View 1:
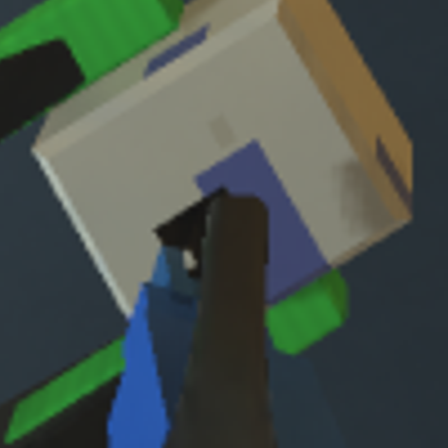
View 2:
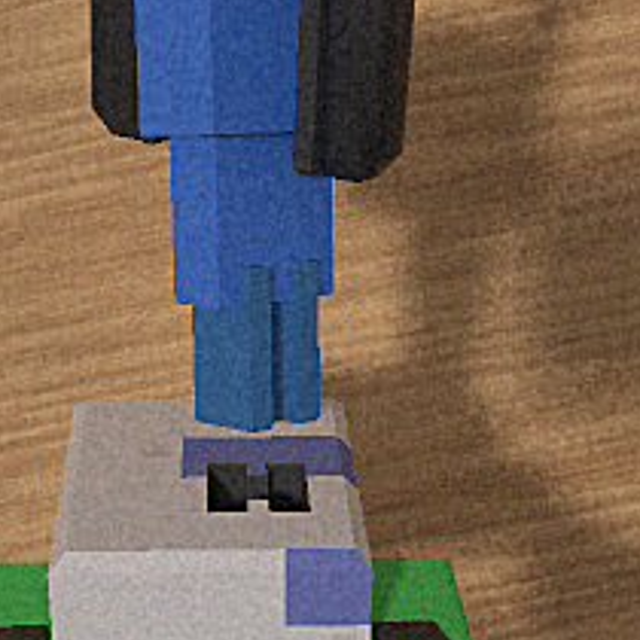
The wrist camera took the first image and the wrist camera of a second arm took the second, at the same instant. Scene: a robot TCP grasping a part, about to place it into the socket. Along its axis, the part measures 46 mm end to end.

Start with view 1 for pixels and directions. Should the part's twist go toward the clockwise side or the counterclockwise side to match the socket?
clockwise
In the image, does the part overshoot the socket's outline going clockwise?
No.
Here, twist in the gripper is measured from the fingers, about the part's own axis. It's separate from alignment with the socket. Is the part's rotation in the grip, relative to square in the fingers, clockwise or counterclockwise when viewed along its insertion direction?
Clockwise
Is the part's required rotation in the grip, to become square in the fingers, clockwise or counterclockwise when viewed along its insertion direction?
Counterclockwise
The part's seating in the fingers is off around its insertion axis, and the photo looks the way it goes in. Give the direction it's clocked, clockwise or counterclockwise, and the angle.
clockwise, 16°
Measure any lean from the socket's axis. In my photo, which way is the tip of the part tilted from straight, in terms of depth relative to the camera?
Away from the camera
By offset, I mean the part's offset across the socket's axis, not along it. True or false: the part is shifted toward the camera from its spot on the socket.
False
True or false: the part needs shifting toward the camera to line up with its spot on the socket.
True
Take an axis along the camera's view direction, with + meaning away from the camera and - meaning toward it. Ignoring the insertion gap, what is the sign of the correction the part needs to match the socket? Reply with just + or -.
-
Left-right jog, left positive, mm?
-2 mm
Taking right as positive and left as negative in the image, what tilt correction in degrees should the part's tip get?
10°
